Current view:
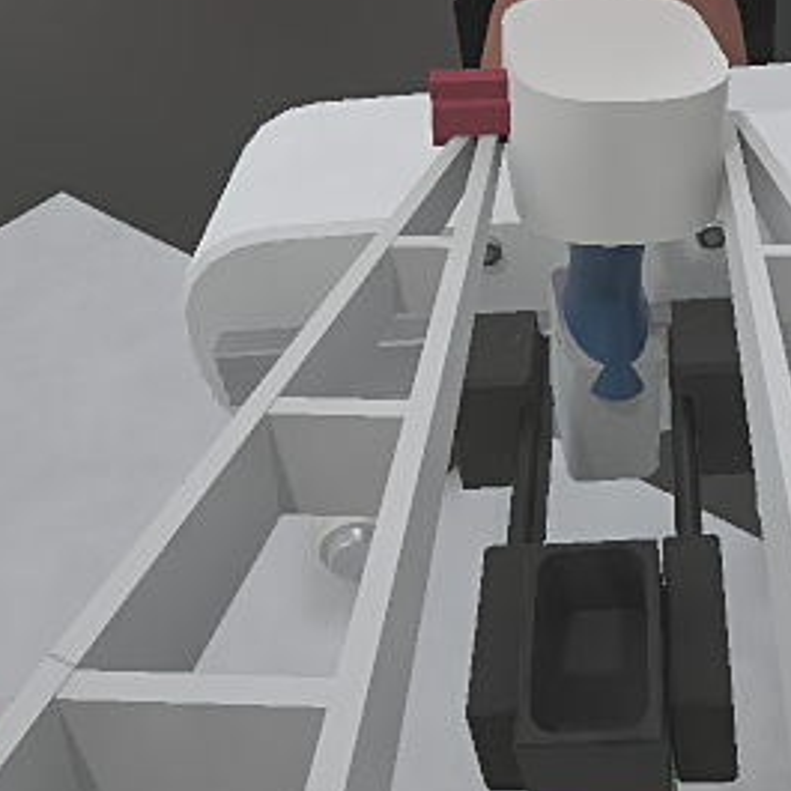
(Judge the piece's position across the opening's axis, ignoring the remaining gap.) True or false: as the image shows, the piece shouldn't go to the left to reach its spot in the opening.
False
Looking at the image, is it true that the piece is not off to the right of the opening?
No
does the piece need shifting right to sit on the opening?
no
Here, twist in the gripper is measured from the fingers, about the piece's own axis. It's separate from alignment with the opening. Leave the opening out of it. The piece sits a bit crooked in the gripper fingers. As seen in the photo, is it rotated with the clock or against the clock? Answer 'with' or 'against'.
against
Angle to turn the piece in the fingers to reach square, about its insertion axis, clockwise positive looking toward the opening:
+9.0°
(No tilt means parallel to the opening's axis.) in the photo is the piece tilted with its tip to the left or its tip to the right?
left
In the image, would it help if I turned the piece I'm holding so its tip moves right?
Yes
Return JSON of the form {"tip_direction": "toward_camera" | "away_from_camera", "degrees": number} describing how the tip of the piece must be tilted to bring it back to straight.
{"tip_direction": "away_from_camera", "degrees": 9.6}
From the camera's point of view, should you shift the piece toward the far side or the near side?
The near side
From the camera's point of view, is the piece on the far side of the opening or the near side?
The far side
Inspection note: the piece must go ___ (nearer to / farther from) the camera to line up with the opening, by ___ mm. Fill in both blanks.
Nearer to, 17.0 mm
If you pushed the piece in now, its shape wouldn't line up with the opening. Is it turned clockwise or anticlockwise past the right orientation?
It's turned anticlockwise past it.
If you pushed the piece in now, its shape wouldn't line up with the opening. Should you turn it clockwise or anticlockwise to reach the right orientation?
Turn it clockwise.
